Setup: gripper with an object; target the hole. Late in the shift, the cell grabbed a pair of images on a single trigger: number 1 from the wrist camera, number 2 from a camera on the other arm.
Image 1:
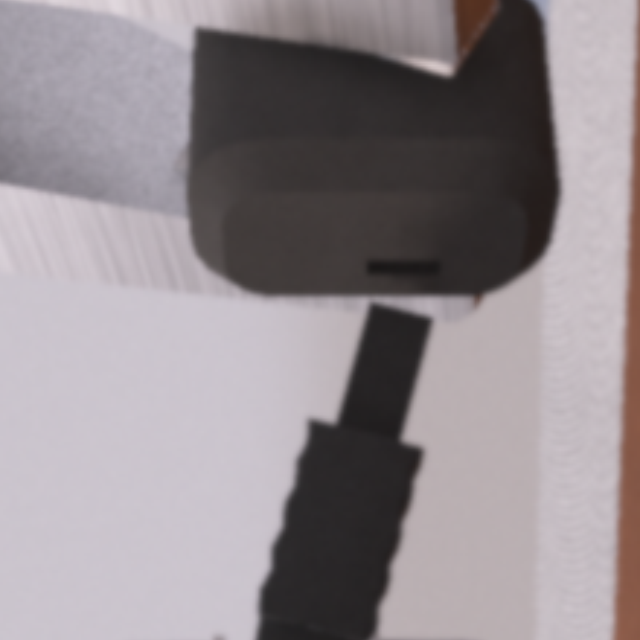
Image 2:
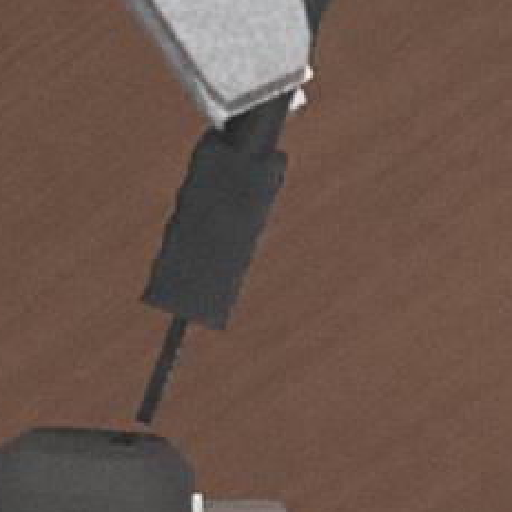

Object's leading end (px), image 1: [401, 311]
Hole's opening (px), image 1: [403, 268]
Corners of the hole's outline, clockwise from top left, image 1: [366, 260], [441, 260], [439, 275], [365, 275]
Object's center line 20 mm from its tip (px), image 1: [321, 604]
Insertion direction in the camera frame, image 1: [-0.01, -0.86, 0.51]
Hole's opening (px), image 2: [122, 441]
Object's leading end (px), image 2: [146, 413]
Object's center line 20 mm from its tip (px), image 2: [237, 169]
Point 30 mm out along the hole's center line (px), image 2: [150, 50]
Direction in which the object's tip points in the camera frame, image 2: [-0.31, 0.90, 0.32]
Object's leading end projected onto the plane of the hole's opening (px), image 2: [144, 443]
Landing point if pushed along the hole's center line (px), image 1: [400, 283]
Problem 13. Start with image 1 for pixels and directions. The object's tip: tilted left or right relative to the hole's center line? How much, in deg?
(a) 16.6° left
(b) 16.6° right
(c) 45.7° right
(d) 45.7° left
b
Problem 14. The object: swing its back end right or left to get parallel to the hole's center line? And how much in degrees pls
Right, 16.6°
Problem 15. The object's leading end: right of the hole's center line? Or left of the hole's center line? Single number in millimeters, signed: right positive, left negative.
-0.2
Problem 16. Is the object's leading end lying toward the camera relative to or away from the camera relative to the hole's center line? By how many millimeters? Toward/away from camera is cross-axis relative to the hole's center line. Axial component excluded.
Away, 1.7 mm
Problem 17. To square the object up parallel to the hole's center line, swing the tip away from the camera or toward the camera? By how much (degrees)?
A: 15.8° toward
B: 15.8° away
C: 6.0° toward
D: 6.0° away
B
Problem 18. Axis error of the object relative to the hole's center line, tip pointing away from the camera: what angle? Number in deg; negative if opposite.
-15.8
